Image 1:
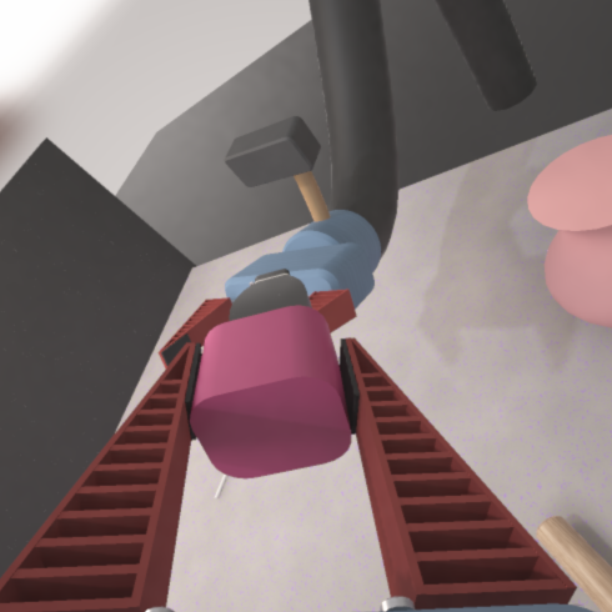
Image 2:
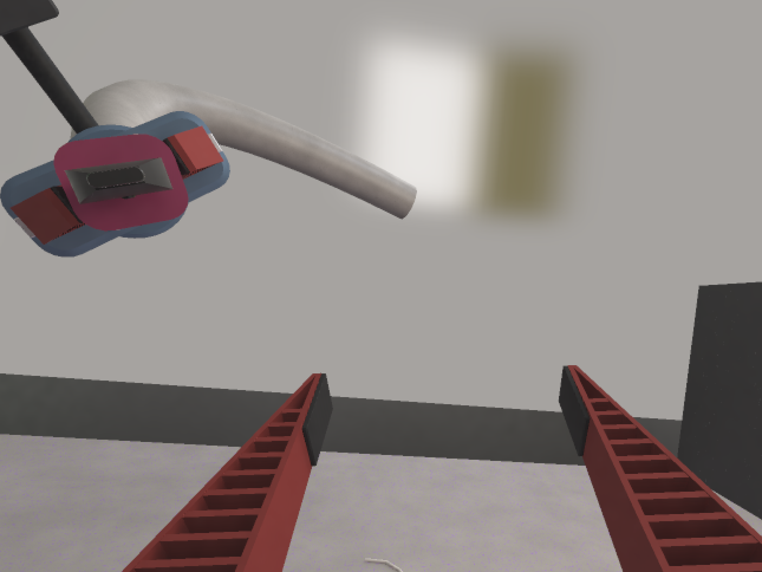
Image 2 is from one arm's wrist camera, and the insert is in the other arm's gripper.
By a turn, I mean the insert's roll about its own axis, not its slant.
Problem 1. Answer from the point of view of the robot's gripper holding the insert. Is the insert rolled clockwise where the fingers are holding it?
No

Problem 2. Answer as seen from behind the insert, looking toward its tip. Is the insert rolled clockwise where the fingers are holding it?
No

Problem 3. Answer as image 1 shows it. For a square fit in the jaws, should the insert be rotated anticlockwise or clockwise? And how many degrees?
Clockwise, 16 deg

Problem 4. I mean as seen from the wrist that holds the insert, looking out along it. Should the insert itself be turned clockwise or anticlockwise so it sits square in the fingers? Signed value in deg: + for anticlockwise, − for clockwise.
-16
